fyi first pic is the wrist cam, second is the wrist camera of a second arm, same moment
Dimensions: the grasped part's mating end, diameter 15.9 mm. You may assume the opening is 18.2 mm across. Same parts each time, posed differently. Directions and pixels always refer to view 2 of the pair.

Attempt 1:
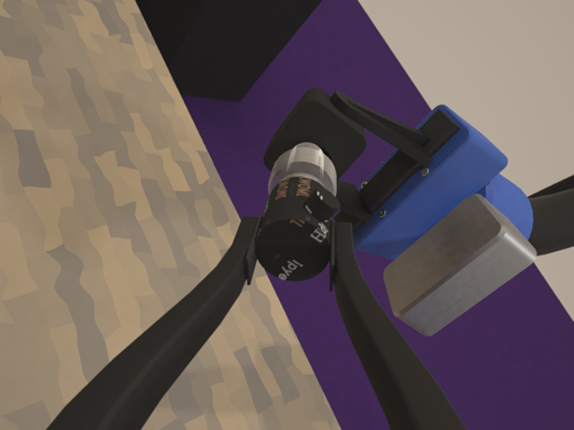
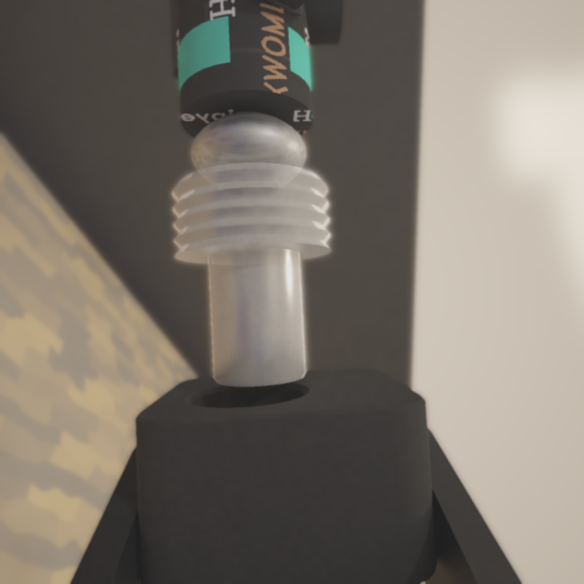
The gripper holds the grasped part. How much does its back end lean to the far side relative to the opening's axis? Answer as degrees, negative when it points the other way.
0

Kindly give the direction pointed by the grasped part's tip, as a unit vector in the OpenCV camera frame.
[0.05, 1.00, -0.04]

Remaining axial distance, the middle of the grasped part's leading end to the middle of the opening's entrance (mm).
1.6 mm

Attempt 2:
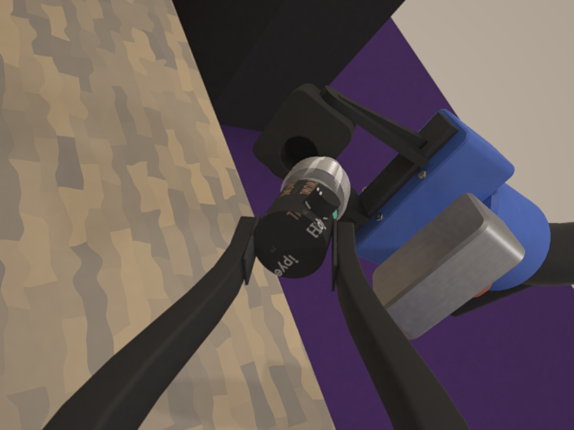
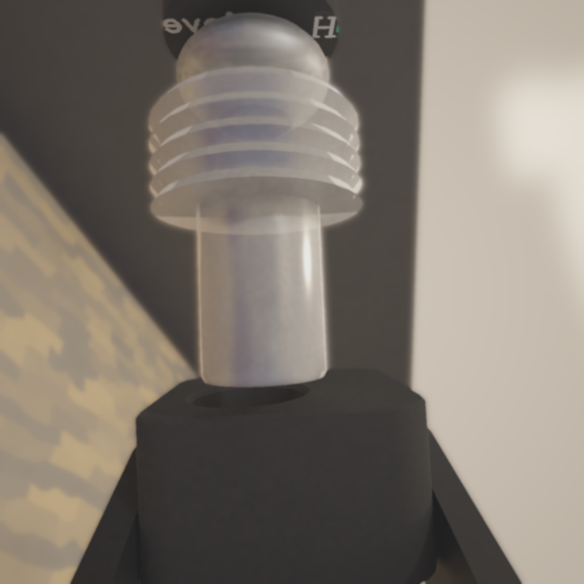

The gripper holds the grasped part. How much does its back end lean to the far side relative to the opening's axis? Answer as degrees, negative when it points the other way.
2

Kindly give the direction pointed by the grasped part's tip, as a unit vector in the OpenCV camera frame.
[0.04, 1.00, -0.07]

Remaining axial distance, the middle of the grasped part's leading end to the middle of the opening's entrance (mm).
4.8 mm

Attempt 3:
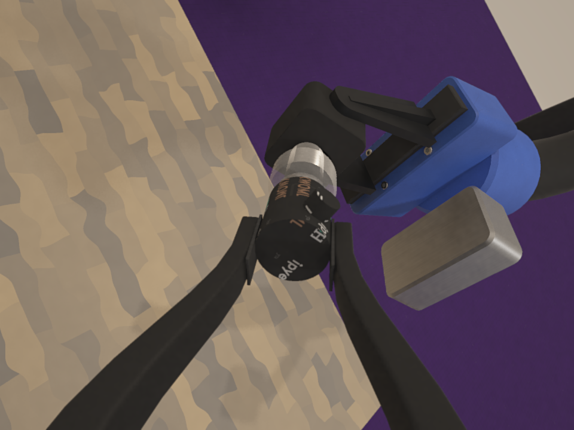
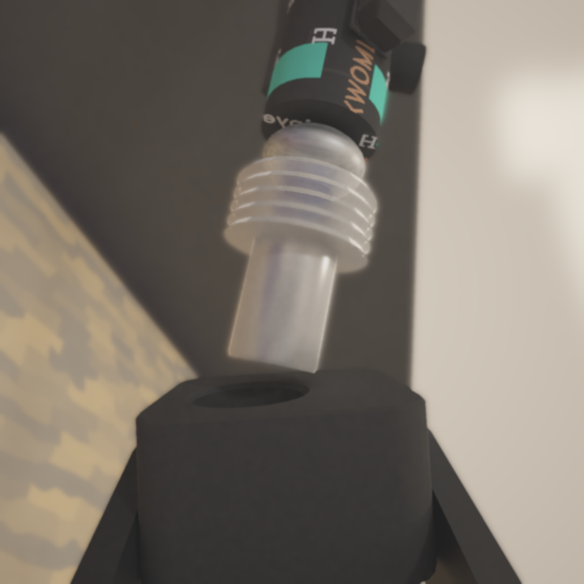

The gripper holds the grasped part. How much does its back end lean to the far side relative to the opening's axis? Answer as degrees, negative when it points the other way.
8

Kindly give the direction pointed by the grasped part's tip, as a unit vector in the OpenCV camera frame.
[-0.20, 0.96, -0.20]

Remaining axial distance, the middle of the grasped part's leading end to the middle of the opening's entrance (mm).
3.6 mm

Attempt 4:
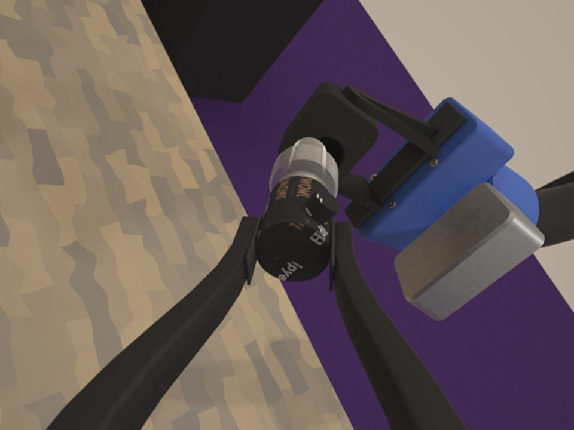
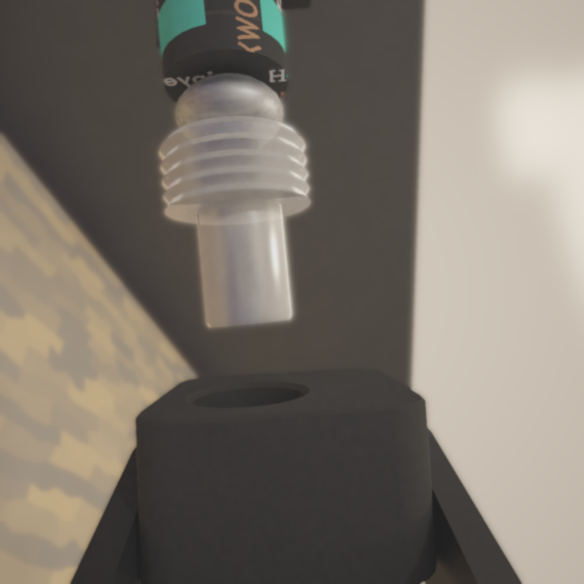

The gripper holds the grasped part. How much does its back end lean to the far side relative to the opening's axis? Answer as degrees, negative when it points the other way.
-1

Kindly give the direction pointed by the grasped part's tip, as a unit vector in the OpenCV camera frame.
[0.10, 0.99, -0.03]

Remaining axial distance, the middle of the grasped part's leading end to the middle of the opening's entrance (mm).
11.0 mm

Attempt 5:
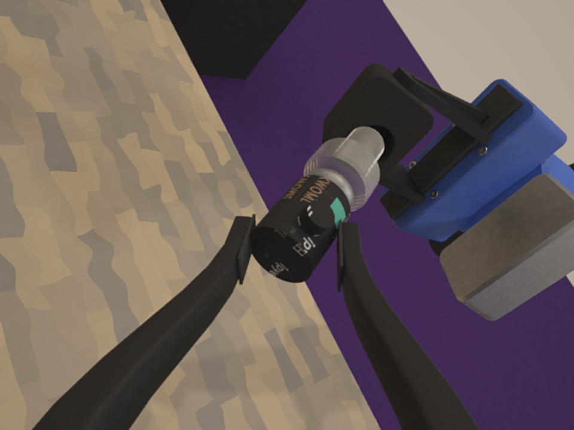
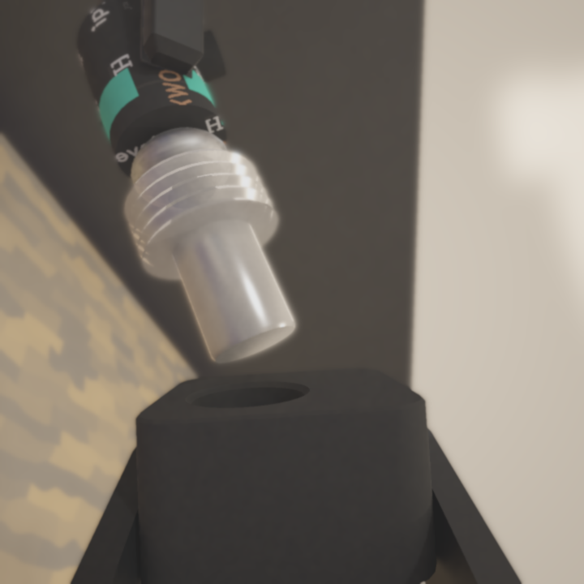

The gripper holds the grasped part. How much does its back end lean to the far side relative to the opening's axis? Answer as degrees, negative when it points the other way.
17

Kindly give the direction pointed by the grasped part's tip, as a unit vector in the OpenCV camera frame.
[0.40, 0.87, -0.28]

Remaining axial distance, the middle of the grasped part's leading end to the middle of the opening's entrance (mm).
7.1 mm

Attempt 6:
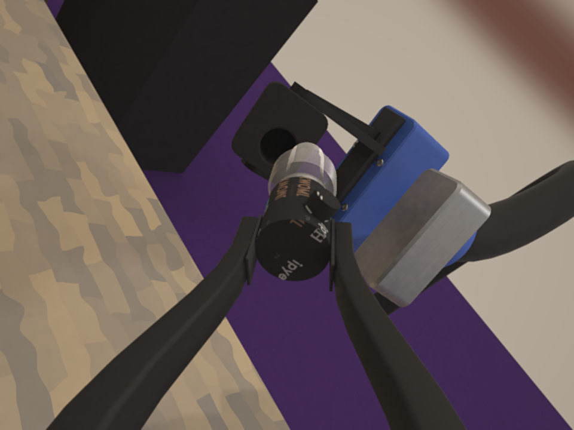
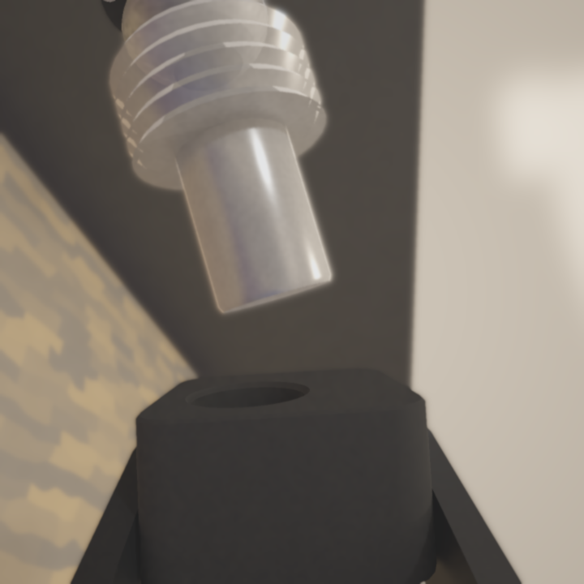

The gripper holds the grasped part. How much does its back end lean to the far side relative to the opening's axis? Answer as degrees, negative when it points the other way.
2

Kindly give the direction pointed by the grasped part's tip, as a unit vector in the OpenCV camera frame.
[0.29, 0.96, -0.05]

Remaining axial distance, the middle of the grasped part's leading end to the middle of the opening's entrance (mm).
14.9 mm
